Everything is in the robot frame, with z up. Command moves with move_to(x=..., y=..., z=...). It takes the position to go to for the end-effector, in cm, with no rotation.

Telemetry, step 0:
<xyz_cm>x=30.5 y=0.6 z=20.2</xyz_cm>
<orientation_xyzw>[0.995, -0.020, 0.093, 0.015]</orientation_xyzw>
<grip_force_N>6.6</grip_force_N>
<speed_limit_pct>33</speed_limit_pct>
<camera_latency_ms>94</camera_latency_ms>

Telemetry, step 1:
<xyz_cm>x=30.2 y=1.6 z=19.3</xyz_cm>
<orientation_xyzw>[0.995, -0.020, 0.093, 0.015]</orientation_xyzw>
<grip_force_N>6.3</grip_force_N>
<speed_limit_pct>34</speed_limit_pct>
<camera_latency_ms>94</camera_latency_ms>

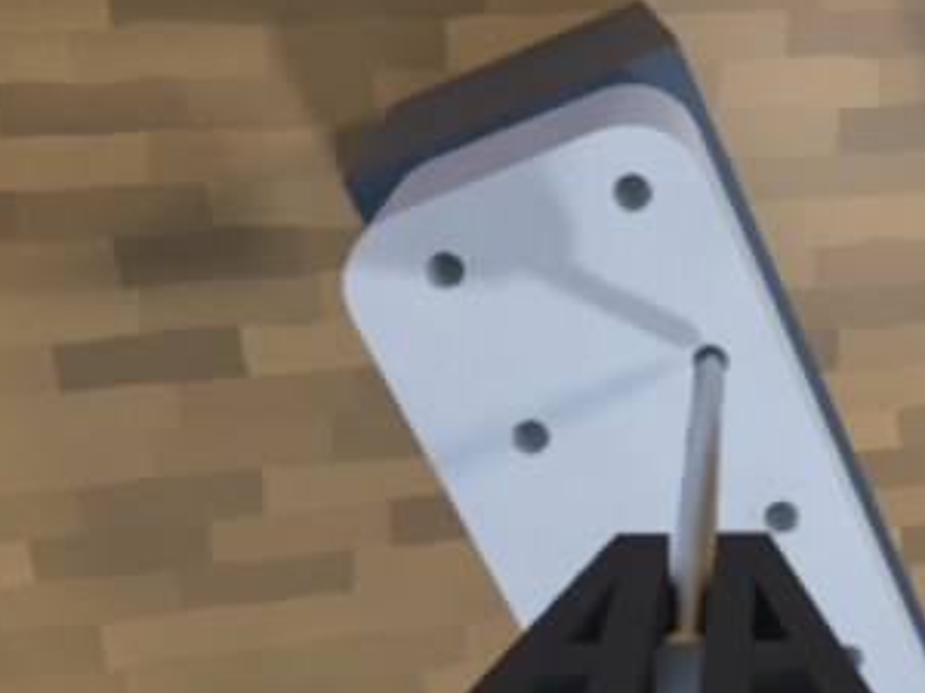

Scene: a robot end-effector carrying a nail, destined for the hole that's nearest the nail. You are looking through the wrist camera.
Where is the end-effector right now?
x=30.2 y=1.6 z=19.3
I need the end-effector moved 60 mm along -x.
move_to(x=24.2, y=1.6, z=19.3)
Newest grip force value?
6.3 N
